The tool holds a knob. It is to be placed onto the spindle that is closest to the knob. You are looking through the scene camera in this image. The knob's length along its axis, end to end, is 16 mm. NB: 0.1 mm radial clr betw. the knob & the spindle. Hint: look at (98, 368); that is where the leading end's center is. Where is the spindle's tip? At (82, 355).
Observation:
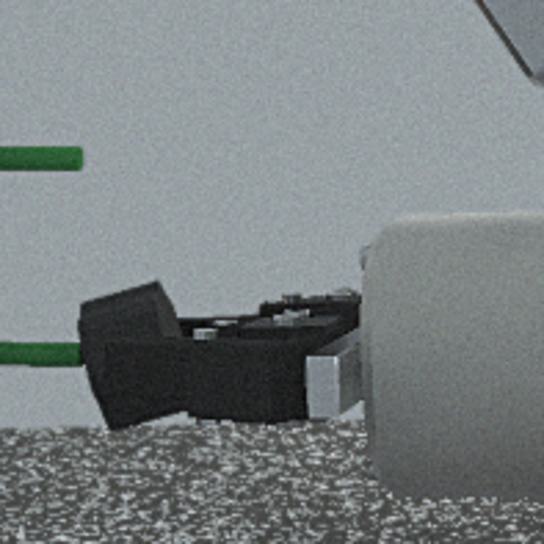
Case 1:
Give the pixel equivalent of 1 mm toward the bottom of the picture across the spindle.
4.9
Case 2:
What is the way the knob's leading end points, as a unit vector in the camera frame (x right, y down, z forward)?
[-0.96, 0.29, 0.06]
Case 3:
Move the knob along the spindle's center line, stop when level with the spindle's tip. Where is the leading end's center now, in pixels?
(76, 368)
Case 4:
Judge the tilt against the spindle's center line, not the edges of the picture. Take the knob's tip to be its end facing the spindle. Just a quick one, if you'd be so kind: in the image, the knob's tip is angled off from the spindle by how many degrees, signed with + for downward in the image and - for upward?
+17°
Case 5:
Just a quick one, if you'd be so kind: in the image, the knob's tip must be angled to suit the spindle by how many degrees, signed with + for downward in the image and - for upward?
-17°
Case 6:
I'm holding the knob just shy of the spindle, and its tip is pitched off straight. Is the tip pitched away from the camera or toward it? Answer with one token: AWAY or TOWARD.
TOWARD
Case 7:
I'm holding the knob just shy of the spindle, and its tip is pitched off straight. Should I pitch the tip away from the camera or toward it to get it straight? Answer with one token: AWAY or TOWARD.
AWAY
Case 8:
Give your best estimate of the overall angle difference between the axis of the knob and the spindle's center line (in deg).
17
